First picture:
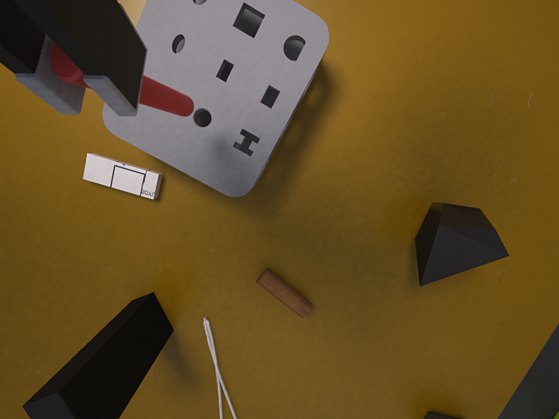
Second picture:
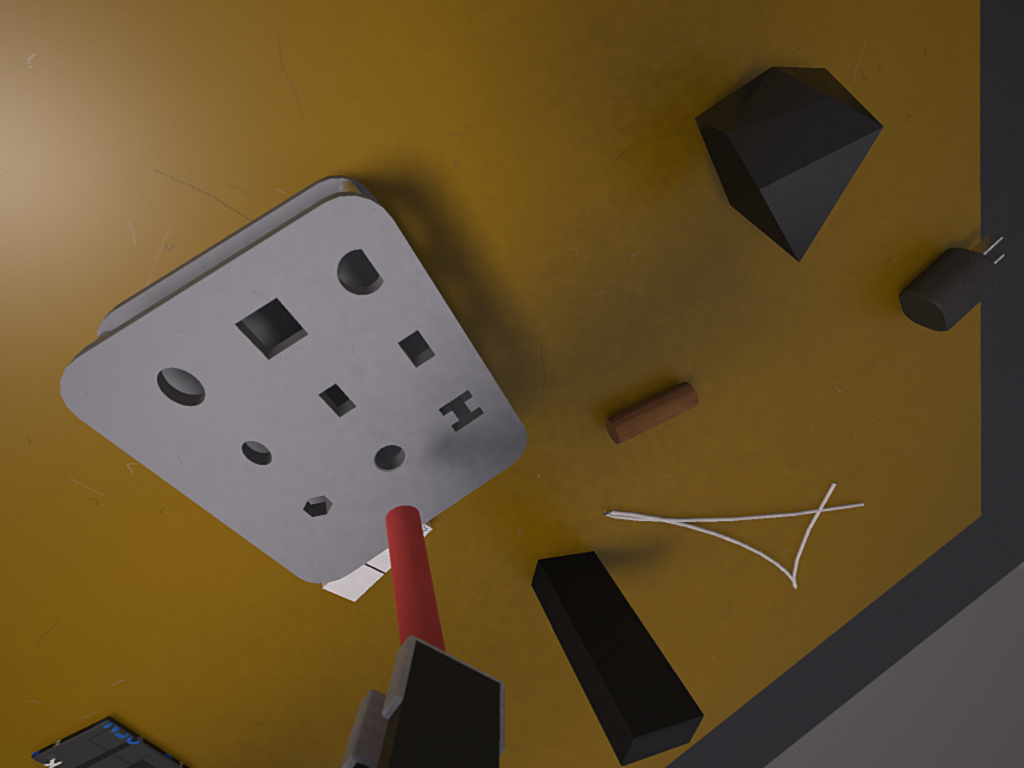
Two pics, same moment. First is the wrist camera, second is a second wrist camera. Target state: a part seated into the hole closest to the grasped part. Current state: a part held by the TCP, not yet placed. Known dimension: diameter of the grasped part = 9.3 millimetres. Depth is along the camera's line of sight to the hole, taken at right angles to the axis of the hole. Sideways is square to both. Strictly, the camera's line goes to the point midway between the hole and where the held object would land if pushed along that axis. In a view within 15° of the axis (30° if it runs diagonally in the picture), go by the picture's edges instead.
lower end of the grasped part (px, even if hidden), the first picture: (185, 106)
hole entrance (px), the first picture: (202, 117)
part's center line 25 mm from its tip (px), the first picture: (153, 94)
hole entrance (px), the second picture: (390, 458)
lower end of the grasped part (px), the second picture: (402, 515)
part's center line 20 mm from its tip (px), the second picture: (411, 576)
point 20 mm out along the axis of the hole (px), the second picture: (402, 498)
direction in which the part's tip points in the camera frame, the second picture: [-0.28, -0.56, 0.78]
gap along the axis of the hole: 27.9 mm
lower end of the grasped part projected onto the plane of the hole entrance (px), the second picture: (386, 457)
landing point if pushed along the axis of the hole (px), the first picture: (202, 114)
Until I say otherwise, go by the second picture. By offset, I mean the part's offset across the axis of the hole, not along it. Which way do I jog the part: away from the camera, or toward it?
away
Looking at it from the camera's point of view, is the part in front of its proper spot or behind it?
front
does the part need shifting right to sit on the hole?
yes
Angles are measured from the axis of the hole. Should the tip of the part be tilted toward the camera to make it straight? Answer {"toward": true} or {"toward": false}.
{"toward": false}
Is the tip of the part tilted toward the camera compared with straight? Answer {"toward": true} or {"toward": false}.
{"toward": true}
